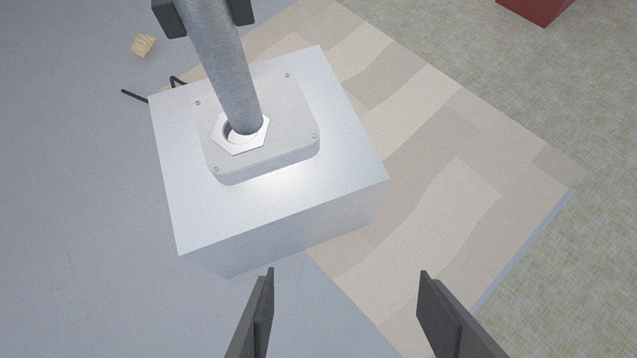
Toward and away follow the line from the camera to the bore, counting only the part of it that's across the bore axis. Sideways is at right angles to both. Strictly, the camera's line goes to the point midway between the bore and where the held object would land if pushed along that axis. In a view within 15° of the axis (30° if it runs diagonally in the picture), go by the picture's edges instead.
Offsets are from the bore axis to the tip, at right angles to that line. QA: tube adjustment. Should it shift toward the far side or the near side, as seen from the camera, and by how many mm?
Near side, 3.6 mm

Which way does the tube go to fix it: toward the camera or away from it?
Toward the camera, 3.6 mm.

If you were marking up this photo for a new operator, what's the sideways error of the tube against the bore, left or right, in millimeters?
Right, 6.5 mm

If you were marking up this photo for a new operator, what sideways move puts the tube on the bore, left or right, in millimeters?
Left, 6.5 mm

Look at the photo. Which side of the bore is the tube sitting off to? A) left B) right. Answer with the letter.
B
